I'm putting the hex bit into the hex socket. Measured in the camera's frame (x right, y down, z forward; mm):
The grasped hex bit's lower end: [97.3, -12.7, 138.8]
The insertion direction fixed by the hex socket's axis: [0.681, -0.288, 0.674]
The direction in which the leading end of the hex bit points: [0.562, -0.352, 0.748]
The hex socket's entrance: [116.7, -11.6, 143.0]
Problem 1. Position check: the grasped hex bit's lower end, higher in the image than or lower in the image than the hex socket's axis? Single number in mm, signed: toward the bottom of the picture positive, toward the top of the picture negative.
-2.6
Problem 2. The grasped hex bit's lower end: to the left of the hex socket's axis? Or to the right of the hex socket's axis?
left
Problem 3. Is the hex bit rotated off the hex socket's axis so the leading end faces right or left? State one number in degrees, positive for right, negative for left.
-9
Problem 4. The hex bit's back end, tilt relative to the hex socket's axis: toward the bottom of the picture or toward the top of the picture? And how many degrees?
down, 2 degrees
